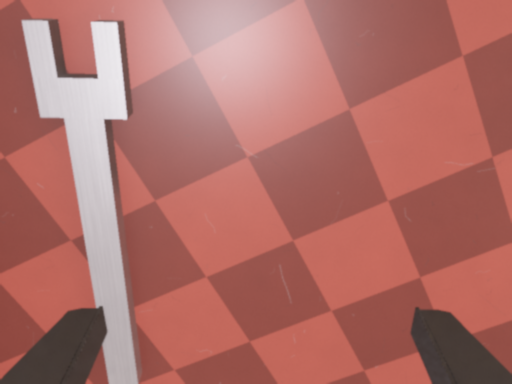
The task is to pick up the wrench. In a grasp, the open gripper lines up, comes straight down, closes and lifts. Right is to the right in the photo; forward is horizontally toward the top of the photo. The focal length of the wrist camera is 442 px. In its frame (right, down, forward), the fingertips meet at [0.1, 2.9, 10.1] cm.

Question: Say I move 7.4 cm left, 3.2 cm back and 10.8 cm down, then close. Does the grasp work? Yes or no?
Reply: Yes

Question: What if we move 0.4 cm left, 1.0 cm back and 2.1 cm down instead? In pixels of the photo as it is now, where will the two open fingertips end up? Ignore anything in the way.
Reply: [119, 295] and [367, 296]

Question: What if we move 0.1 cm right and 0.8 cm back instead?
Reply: [112, 344] and [409, 346]
